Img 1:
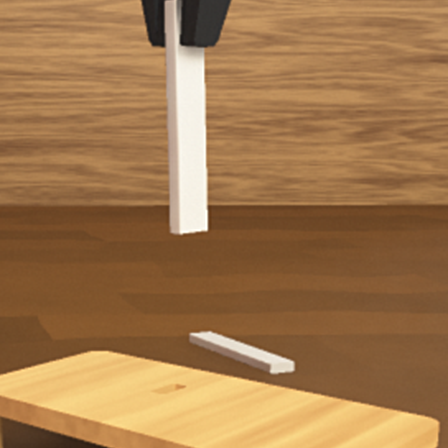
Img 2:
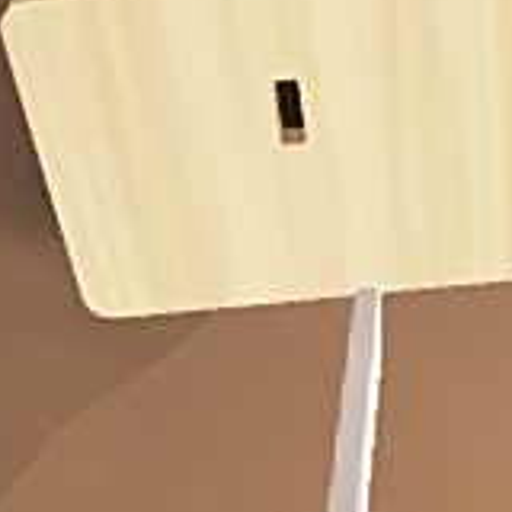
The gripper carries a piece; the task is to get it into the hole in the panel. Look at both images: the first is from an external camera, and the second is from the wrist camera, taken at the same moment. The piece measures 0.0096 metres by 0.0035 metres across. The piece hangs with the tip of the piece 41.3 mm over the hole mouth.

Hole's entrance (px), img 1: (168, 388)
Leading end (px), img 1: (189, 231)
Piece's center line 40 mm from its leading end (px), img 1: (184, 51)
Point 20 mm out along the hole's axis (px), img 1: (171, 310)
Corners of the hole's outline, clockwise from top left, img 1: (149, 391), (173, 383), (187, 386), (163, 394)
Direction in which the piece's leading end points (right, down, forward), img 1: [0.05, 0.99, 0.16]
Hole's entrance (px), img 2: (289, 112)
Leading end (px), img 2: (368, 319)
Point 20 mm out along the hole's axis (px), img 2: (283, 179)
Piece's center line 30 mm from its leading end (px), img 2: (351, 473)
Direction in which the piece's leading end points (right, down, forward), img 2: [0.09, -0.70, 0.71]
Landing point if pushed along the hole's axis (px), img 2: (367, 163)
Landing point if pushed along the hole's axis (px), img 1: (182, 405)
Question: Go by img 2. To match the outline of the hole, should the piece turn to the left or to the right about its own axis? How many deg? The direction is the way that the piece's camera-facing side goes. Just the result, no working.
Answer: Left, 6°
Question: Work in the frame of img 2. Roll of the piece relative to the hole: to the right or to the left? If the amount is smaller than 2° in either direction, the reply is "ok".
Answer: Right
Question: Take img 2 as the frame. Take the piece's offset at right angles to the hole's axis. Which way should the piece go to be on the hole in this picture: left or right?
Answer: left
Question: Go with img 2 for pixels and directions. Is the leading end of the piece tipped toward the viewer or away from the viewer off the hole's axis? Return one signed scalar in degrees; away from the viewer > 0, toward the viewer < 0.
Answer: -1
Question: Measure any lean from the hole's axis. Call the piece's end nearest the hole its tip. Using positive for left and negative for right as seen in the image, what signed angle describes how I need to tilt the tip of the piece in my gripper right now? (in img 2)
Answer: 4°
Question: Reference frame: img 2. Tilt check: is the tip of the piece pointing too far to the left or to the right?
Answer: right
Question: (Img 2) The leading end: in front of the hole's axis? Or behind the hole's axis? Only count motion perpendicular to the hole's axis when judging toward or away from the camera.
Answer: Behind
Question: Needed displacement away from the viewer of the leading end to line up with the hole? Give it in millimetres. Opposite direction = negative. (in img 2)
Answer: -7.9
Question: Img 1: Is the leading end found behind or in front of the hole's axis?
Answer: In front
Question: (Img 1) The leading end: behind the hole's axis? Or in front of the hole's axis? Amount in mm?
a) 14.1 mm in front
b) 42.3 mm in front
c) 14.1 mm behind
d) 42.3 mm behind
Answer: a
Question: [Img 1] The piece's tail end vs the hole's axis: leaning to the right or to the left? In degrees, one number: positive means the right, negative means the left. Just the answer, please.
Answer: -3
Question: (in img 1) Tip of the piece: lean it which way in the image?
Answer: Left
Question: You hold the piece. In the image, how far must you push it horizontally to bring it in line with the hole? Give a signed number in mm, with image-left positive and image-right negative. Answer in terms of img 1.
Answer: +3.5 mm
